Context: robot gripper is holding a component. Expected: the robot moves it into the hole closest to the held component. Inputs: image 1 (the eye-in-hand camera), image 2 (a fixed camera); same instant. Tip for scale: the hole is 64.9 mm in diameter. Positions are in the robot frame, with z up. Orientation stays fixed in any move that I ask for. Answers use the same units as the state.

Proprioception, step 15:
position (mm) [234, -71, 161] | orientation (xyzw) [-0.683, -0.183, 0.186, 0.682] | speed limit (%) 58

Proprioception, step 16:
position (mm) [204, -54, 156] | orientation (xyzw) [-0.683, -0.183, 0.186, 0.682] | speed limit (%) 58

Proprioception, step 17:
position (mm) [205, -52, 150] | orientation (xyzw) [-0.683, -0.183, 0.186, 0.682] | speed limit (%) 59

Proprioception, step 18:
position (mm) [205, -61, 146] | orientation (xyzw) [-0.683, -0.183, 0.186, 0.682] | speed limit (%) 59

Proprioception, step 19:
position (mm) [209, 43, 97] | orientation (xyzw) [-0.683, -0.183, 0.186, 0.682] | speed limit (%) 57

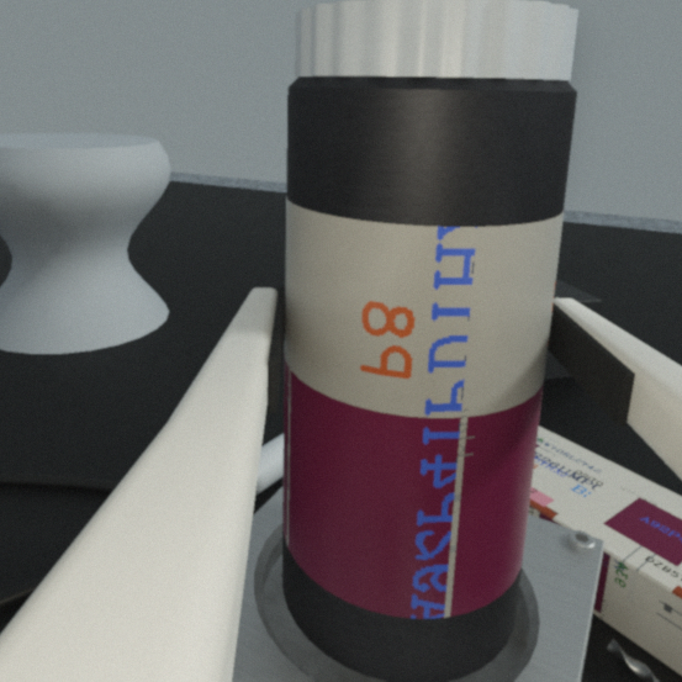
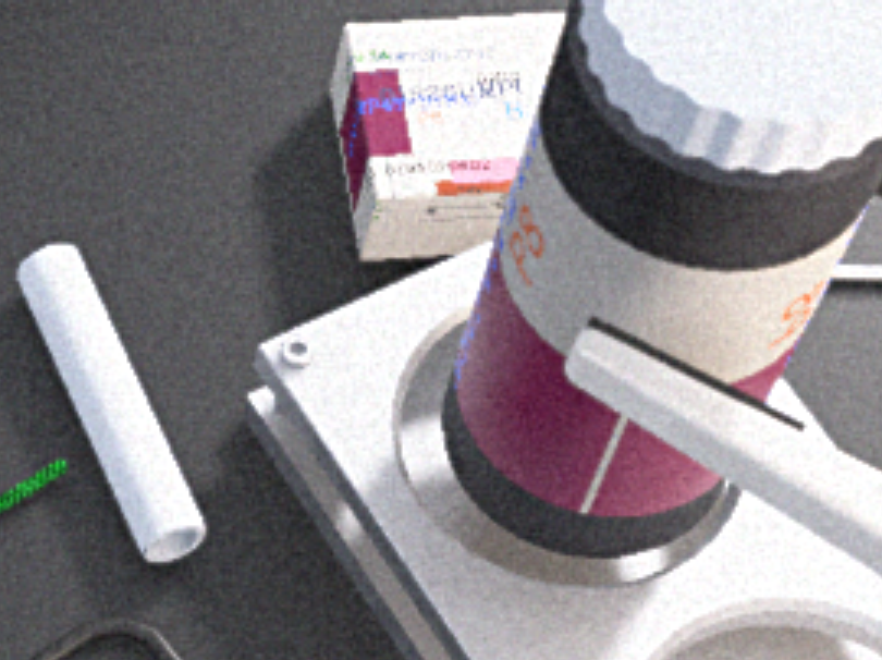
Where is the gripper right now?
[209, 43, 97]
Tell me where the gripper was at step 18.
[205, -61, 146]
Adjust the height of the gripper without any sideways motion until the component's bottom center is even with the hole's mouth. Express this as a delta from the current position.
[0, 0, 0]
